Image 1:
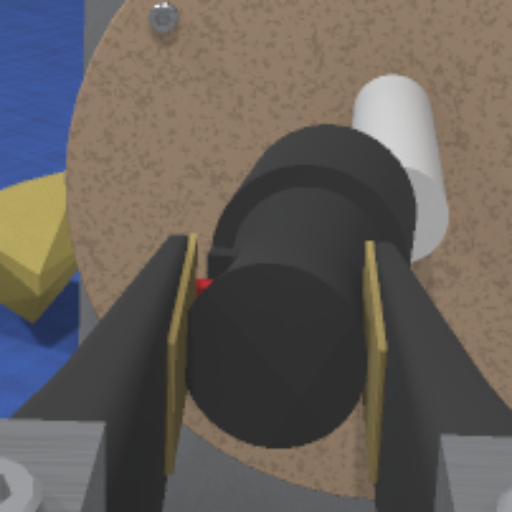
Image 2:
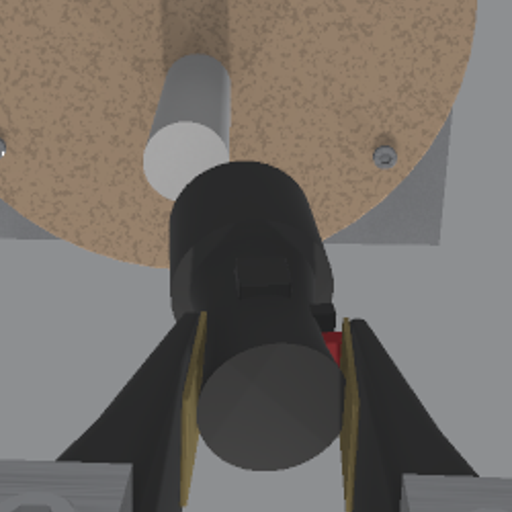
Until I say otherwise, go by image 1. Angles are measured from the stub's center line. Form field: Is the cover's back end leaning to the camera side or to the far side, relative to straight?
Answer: The back end leans 4° to the camera side.
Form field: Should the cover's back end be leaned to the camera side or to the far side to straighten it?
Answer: The back end should be leaned 4° to the far side.
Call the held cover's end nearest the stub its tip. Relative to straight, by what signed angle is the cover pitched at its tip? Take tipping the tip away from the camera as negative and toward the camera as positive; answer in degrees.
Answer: -4°
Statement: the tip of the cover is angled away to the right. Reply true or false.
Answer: true
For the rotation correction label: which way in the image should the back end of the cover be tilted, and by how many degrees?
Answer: Right, 5°
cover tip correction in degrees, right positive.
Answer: -5
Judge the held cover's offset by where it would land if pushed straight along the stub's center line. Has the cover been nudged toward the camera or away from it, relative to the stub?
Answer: Toward it
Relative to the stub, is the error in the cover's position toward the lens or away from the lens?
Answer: Toward the lens
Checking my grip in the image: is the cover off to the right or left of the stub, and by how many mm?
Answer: Left, 9.3 mm
